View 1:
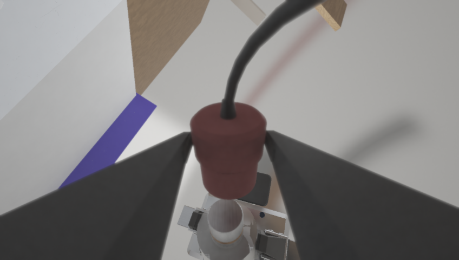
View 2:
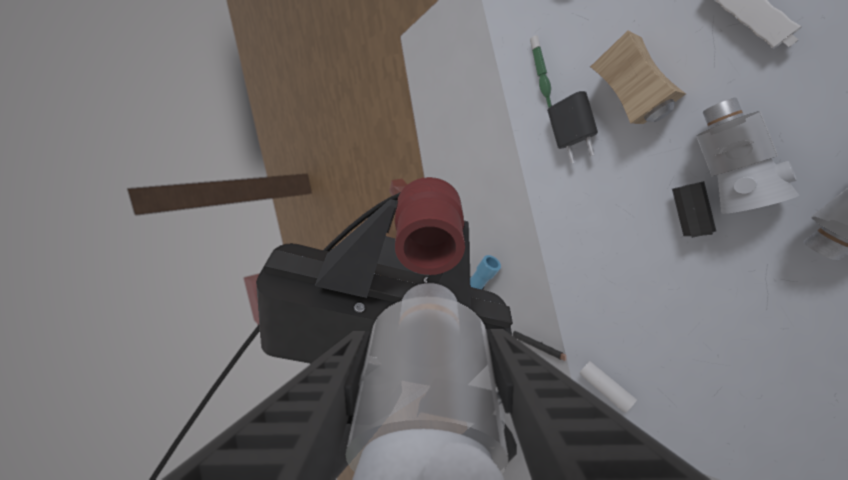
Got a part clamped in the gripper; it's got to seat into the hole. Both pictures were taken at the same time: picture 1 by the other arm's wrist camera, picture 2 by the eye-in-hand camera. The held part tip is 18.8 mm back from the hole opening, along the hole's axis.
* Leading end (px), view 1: [225, 214]
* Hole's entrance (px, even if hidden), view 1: [229, 175]
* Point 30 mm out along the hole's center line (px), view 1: [229, 212]
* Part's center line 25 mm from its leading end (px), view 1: [227, 236]
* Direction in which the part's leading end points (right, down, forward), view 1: [-0.05, -0.81, -0.59]
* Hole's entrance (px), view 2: [429, 248]
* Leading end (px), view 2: [429, 303]
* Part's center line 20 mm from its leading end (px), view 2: [428, 356]
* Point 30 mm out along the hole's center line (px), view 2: [430, 313]
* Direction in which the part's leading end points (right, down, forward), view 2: [0.03, -0.54, 0.84]
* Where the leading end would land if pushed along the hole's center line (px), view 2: [429, 265]
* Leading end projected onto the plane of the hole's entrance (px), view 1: [224, 189]

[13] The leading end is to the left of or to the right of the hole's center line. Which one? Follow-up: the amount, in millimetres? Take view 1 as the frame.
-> 2.5 mm left

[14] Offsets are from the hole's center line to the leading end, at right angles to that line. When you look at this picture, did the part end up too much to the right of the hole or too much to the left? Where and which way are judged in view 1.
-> left

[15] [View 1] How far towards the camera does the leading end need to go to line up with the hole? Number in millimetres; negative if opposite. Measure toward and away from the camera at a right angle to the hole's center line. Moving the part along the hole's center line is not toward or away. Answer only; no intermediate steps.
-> -7.5

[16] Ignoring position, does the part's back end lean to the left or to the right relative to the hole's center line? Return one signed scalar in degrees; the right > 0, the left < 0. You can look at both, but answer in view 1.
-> +2

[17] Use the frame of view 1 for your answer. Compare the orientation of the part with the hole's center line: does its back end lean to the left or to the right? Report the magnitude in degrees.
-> 2° right

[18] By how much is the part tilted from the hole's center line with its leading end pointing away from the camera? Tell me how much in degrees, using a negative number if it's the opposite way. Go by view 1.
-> -2

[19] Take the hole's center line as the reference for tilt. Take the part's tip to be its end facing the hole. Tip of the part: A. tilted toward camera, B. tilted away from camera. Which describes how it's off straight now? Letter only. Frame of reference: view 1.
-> A
